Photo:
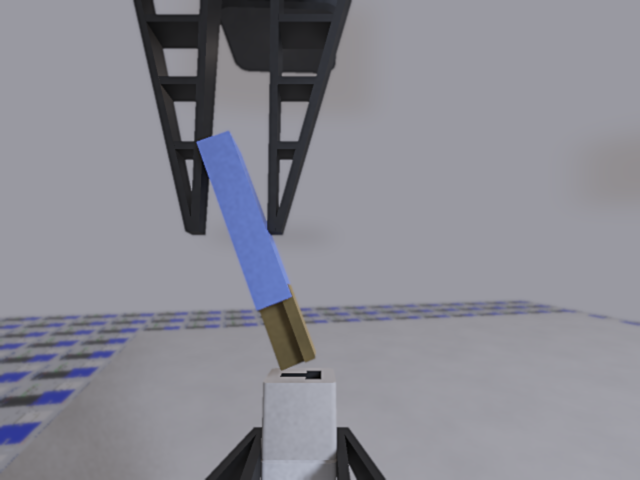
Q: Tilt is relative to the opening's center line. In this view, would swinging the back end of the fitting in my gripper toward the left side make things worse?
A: Yes

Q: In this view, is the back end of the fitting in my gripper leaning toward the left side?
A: Yes

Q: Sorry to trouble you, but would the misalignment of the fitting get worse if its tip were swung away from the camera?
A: No

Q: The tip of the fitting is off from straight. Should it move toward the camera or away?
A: away

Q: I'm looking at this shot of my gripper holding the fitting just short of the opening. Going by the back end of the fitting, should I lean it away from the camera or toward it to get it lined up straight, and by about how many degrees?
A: Toward the camera, 2°

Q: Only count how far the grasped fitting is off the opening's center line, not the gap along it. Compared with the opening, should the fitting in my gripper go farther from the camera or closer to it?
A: It should go farther from the camera.
